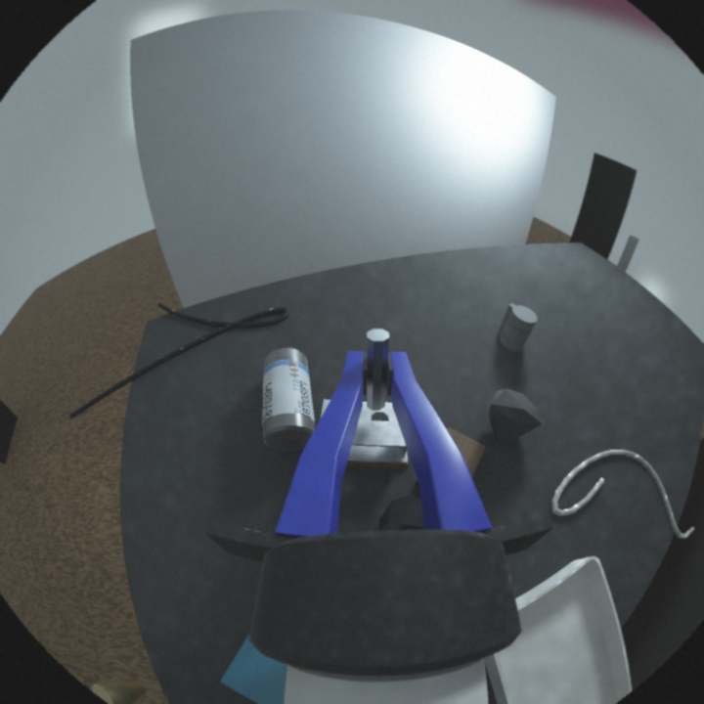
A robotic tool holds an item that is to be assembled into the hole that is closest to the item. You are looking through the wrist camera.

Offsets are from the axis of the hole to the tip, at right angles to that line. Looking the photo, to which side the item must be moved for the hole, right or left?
Right
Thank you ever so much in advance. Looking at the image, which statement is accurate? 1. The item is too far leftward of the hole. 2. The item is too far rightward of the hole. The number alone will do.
1
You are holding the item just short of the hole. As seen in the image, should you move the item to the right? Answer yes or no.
Yes
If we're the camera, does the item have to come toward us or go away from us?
toward us
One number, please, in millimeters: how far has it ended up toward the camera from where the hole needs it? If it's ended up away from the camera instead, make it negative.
-3.2 mm
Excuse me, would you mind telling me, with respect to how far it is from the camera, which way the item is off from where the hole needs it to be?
Too far from the camera
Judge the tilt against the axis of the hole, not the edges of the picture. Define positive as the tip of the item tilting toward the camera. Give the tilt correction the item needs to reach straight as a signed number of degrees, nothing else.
-4
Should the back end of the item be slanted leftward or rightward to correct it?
It should be slanted rightward.
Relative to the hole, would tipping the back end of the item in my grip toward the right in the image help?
Yes
